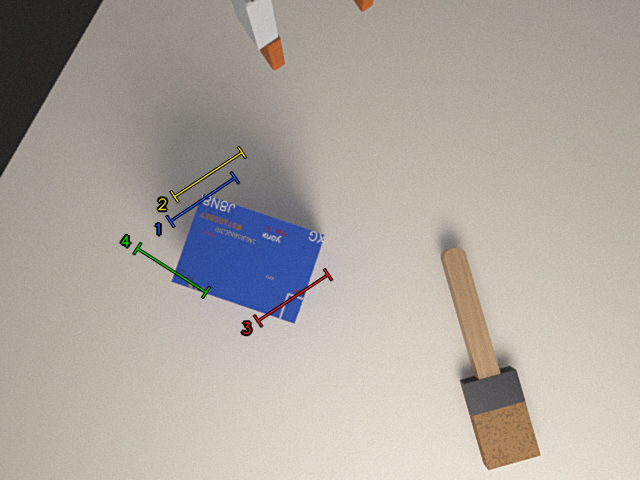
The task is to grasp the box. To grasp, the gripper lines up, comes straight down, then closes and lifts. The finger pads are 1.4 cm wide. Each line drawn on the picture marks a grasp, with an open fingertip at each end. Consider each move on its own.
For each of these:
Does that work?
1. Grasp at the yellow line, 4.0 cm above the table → No.
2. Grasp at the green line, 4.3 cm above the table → No.
